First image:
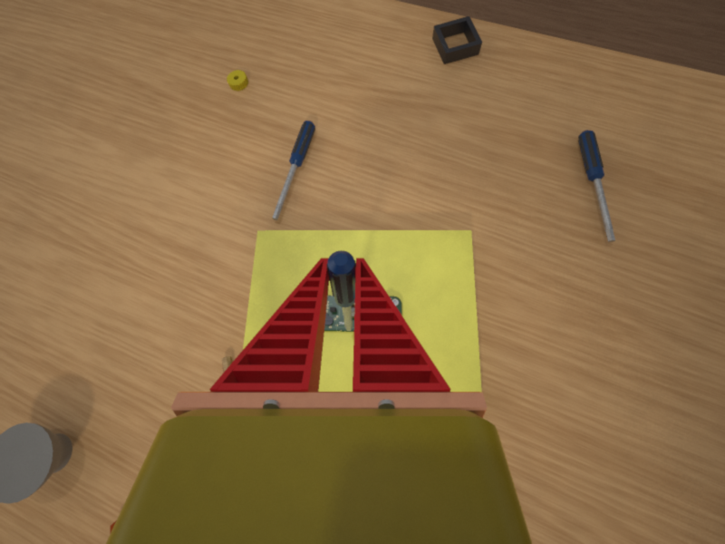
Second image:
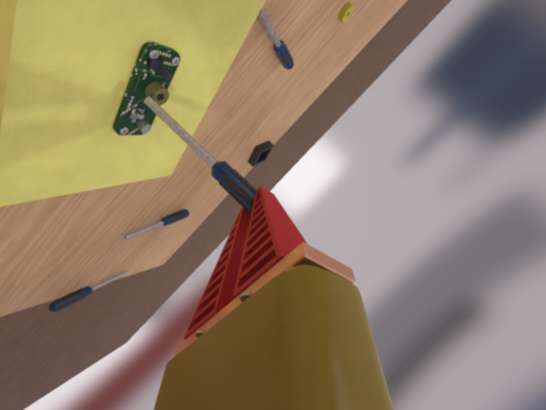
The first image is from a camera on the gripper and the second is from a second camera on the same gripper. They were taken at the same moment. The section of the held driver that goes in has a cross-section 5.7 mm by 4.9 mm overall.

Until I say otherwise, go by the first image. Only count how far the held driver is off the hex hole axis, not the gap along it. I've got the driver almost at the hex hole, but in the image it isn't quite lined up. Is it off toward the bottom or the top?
bottom
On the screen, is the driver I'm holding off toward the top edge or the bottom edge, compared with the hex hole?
bottom
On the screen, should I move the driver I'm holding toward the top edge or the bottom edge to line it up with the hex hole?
top
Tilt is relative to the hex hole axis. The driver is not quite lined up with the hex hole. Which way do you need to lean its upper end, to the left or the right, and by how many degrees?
To the left, 4.1°
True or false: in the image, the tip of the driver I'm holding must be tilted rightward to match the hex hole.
True
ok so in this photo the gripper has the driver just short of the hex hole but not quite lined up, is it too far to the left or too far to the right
too far to the left
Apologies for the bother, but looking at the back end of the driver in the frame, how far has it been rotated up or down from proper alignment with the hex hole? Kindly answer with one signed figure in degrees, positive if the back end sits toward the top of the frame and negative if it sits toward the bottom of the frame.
+9.2°
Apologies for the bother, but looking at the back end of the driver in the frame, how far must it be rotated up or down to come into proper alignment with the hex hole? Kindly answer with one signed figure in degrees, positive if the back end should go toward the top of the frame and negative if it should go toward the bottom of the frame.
-9.2°
